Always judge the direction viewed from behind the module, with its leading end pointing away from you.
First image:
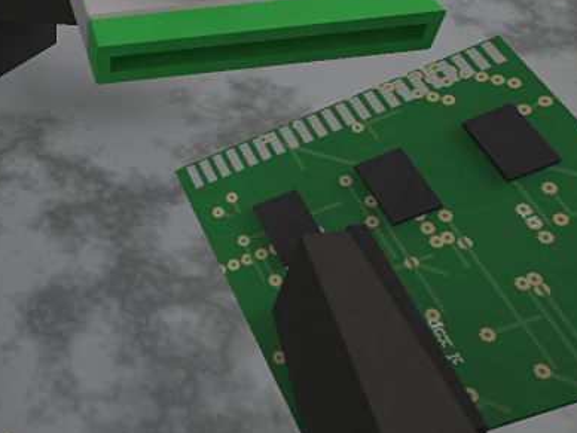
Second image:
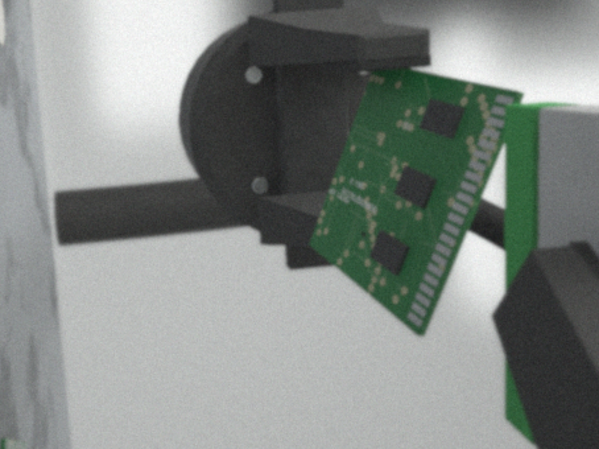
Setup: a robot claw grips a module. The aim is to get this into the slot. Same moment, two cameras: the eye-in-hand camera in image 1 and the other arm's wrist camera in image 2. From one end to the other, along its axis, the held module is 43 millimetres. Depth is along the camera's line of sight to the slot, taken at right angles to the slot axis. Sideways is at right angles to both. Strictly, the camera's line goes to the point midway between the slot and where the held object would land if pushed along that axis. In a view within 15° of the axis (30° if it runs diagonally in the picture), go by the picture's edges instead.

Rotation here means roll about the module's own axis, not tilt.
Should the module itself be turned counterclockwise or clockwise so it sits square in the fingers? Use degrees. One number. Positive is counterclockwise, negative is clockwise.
-20
